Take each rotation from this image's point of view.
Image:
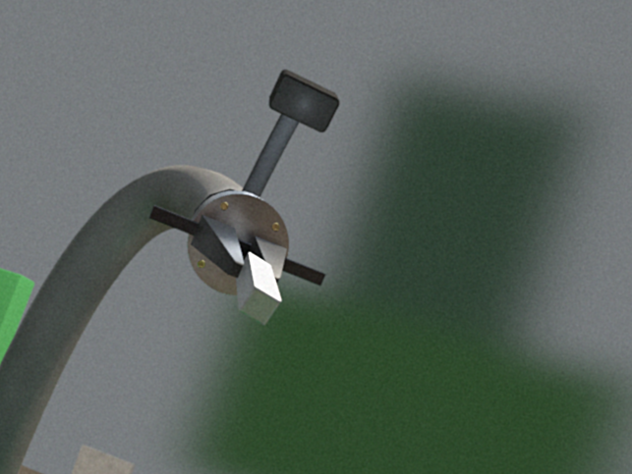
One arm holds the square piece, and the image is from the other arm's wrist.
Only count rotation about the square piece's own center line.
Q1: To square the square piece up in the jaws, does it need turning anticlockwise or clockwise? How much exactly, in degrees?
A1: Anticlockwise, 9.9°

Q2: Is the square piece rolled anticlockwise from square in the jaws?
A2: No
